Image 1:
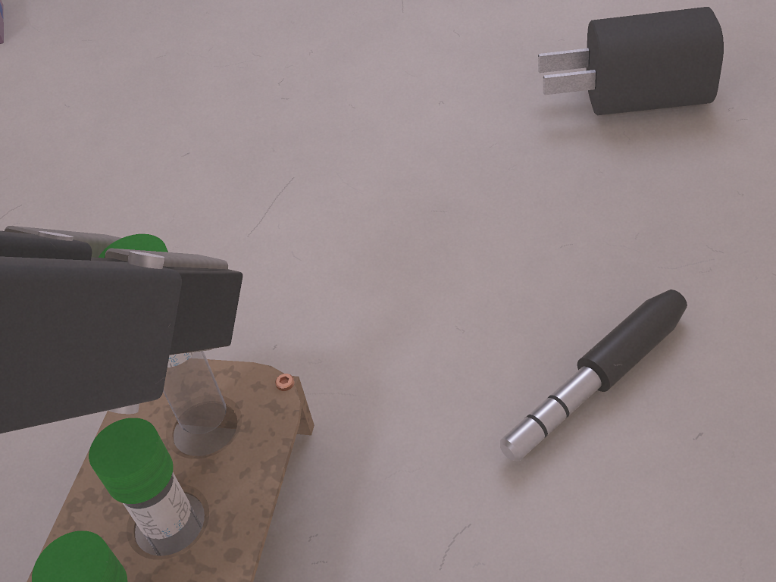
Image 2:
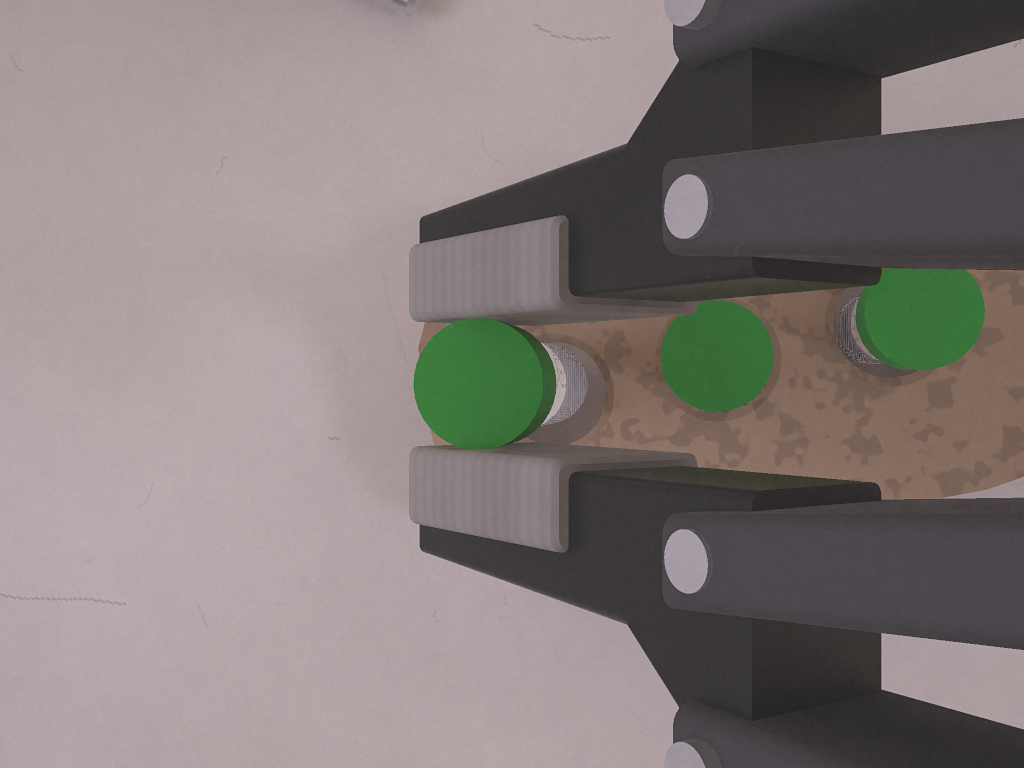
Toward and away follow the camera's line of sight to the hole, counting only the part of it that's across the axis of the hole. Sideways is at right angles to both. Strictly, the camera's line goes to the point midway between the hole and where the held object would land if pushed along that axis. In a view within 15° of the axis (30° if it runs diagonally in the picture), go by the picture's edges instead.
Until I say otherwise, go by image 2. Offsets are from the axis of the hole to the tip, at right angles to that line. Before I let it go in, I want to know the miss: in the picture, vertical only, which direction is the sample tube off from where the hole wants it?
Up
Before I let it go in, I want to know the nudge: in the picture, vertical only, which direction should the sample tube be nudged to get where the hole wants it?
Down
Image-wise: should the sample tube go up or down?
Down
